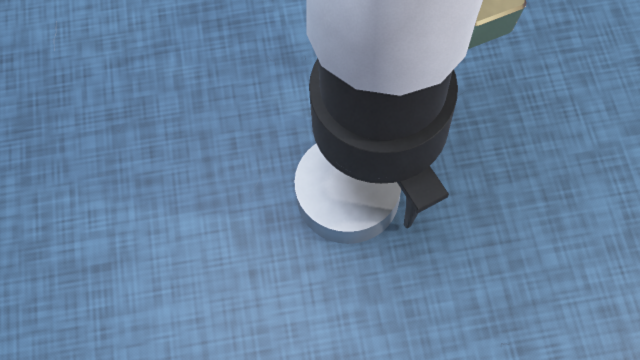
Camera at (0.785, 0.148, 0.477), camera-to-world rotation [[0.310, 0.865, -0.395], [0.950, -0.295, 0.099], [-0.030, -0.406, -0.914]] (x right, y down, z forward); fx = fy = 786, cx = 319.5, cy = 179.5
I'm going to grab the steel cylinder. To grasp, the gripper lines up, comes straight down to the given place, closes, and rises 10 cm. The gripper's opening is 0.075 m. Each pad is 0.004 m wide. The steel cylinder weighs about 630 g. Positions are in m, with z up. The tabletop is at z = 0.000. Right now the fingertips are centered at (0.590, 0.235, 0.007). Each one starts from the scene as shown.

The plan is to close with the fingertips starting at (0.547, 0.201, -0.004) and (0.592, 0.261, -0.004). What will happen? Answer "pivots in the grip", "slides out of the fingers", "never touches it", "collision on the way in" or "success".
collision on the way in

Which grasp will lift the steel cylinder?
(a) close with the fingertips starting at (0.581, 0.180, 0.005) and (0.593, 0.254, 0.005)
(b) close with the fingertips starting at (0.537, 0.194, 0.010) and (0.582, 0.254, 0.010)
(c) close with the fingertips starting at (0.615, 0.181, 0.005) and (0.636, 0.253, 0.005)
(a)
